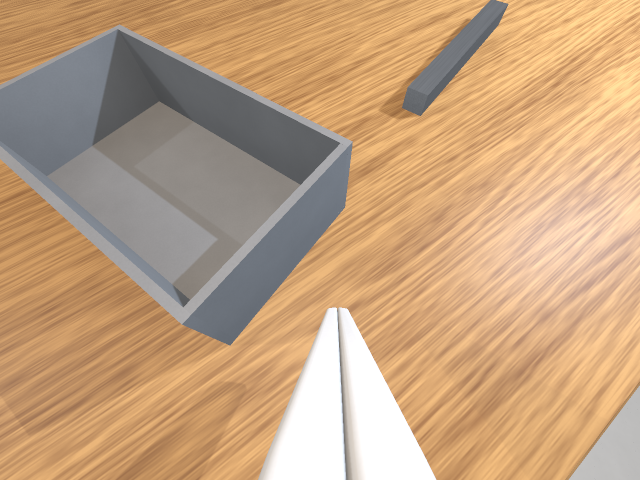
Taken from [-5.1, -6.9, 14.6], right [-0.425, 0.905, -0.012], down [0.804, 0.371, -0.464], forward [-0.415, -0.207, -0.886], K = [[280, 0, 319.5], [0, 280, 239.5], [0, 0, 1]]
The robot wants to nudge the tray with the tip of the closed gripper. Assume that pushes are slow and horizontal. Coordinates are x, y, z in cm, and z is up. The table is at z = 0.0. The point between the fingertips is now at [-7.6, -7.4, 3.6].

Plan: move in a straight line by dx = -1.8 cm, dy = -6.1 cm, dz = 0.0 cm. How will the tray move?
It slides along with almost no turn.
